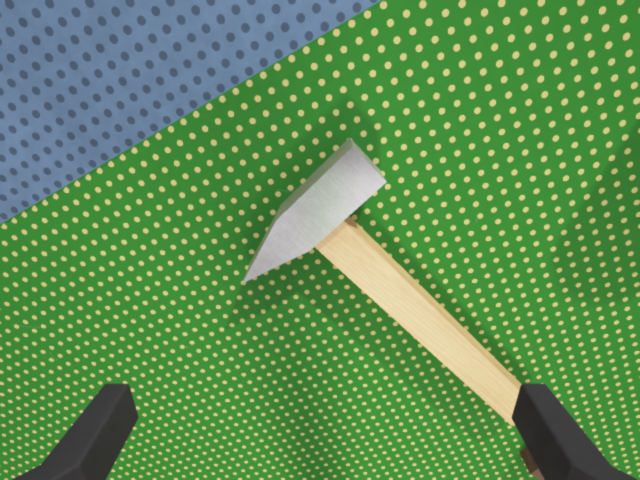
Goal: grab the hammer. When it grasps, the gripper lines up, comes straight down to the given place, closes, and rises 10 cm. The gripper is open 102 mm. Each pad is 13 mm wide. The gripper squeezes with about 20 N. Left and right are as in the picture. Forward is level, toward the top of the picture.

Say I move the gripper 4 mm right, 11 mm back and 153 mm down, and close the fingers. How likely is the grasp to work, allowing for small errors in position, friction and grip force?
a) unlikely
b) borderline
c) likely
b

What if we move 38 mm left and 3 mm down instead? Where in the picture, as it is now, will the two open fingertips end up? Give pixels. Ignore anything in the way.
[1, 393] and [372, 393]

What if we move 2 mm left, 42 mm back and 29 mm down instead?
[186, 421] and [452, 421]

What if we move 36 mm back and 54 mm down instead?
[207, 362] and [440, 362]

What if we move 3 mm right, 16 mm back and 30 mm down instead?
[190, 365] and [475, 365]

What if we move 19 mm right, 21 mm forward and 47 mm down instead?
[233, 252] and [520, 252]

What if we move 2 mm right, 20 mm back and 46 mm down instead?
[201, 346] and [456, 345]

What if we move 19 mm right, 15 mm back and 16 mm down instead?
[225, 394] and [541, 395]
